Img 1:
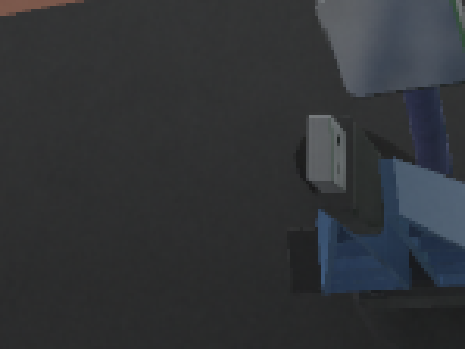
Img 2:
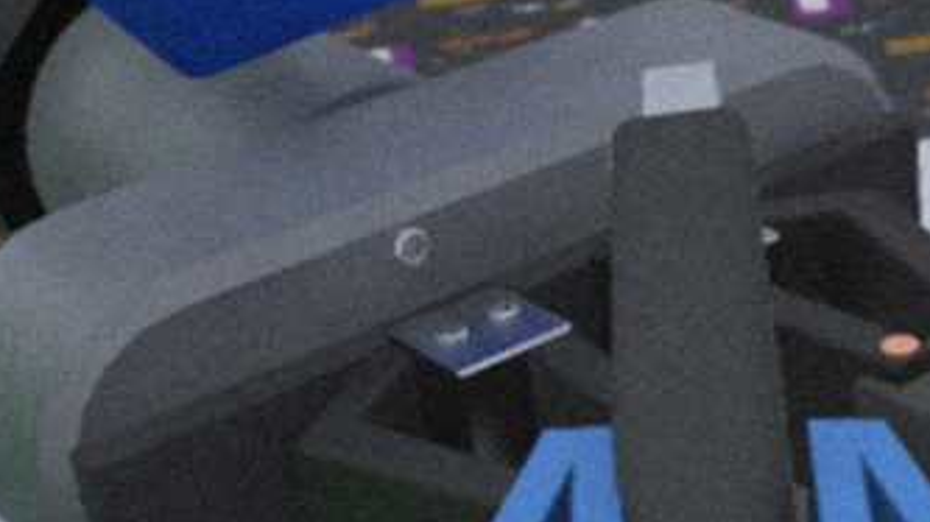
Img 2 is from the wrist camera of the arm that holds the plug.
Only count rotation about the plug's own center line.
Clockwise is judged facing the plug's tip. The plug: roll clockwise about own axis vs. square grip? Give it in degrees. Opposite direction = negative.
+7
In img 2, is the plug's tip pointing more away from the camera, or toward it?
away
